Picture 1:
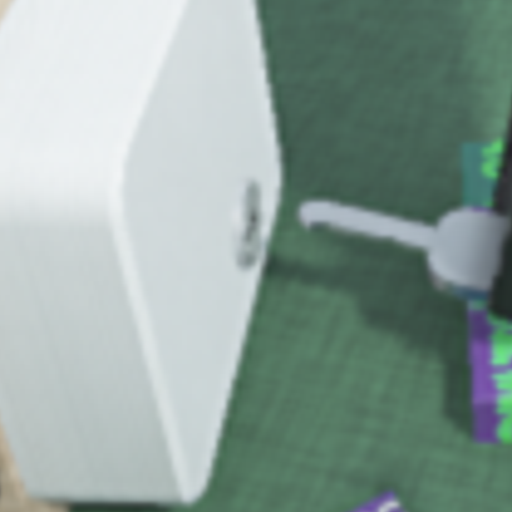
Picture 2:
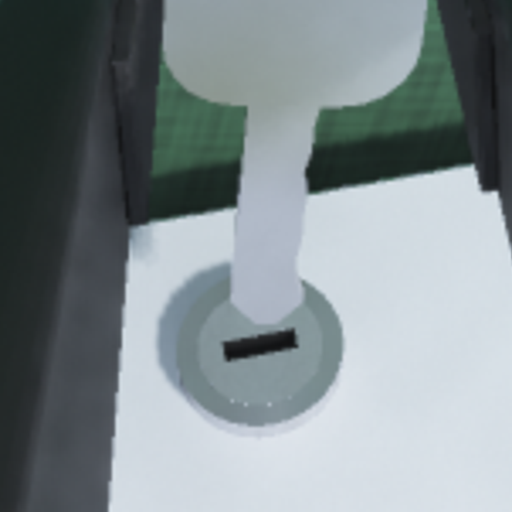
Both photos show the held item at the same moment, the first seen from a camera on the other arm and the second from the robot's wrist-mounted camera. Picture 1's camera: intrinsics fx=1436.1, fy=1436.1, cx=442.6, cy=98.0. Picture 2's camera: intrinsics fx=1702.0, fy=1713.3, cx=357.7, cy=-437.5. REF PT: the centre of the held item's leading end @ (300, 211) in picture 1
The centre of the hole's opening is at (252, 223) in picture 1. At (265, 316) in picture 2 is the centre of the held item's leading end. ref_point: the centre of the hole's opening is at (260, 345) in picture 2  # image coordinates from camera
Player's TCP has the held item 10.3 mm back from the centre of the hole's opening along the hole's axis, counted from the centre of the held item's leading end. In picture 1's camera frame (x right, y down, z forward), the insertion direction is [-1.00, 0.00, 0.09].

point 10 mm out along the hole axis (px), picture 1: (300, 223)
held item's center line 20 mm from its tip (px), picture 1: (396, 234)
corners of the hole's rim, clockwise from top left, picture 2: (222, 342), (294, 328), (298, 348), (225, 362)
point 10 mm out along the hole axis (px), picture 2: (257, 288)
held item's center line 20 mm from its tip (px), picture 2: (280, 160)
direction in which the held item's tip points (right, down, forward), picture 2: [-0.09, 0.93, 0.35]
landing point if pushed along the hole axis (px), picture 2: (267, 375)
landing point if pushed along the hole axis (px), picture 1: (249, 211)

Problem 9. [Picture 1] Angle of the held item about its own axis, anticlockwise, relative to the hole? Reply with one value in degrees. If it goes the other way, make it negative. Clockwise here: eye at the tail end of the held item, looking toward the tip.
-7

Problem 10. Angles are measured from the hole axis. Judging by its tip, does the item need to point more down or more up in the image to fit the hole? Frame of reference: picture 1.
down

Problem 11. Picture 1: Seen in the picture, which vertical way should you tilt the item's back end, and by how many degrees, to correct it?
Up, 13°

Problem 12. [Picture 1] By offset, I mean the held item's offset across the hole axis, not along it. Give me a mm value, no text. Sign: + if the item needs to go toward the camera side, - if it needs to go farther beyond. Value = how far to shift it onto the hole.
-2.6

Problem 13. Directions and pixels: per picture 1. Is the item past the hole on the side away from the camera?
No

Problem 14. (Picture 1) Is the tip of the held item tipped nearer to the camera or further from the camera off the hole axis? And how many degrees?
1° nearer

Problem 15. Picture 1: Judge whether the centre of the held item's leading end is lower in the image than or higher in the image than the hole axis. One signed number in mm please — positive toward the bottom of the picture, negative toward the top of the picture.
-2.5

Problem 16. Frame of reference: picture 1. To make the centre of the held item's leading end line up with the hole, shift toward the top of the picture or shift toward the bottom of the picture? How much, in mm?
2.5 mm down

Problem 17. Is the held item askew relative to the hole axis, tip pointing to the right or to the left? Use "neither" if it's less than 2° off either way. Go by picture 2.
left

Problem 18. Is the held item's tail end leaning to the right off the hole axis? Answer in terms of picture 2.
yes

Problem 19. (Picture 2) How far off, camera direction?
3.5 mm too close to the camera.

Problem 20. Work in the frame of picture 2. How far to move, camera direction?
3.5 mm away from the camera.
